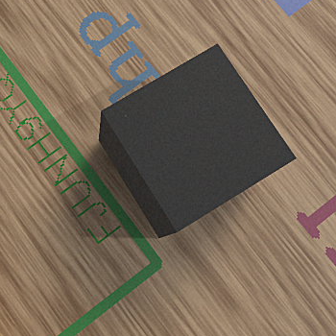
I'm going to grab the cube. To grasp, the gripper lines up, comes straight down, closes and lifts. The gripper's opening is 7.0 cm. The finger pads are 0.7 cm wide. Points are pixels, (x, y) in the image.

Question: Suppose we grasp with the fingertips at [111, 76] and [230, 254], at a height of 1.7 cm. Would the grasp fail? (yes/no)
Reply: no
